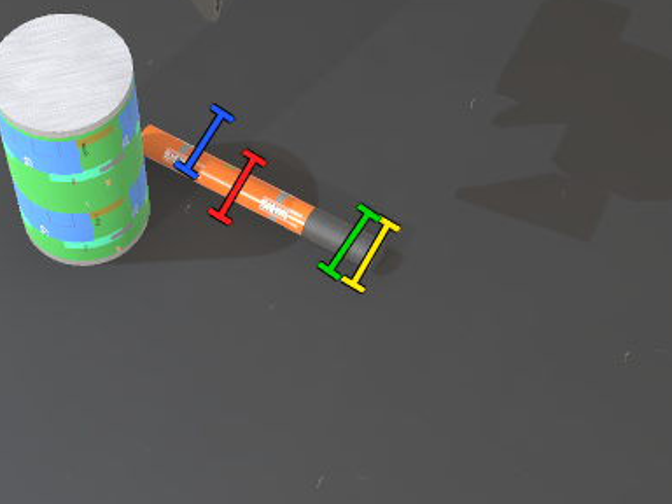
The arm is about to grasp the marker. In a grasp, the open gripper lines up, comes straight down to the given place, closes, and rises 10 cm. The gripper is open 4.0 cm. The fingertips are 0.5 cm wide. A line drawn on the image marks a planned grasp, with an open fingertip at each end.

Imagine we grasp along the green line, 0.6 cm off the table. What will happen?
It's held firmly, and lifts cleanly.
